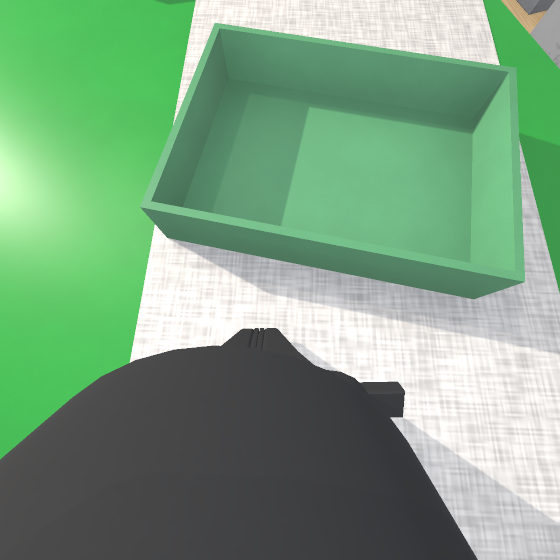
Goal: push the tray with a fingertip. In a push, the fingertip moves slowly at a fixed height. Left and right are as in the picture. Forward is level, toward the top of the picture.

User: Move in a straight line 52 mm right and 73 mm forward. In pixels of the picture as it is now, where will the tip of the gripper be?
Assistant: [352, 205]

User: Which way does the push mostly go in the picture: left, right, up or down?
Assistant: up

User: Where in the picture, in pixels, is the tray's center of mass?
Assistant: [336, 162]

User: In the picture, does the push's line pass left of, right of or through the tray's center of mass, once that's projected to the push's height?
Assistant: Right of it

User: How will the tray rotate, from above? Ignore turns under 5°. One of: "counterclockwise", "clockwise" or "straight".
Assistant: counterclockwise
